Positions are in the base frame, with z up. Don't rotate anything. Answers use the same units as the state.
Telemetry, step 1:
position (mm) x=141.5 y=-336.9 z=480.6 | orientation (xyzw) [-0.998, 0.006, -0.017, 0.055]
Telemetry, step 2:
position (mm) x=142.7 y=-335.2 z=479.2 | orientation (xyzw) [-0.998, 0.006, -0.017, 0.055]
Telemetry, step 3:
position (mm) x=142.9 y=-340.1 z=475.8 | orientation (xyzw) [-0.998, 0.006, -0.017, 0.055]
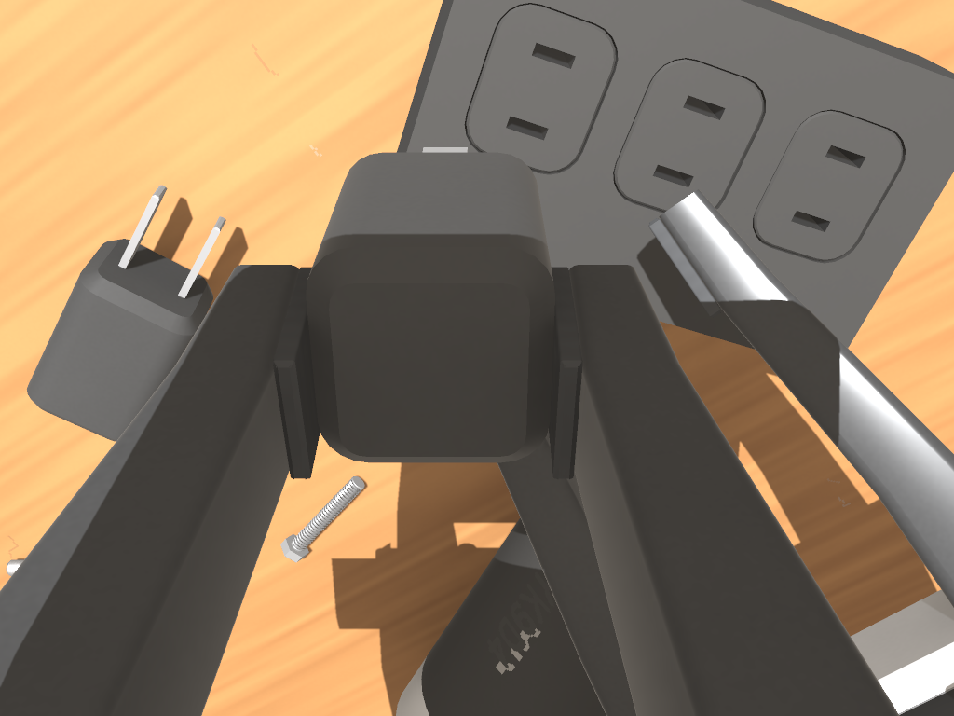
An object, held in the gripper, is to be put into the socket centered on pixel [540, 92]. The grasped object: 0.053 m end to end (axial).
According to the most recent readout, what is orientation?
[-0.998, 0.006, -0.017, 0.055]
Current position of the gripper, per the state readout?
x=142.9 y=-340.1 z=475.8
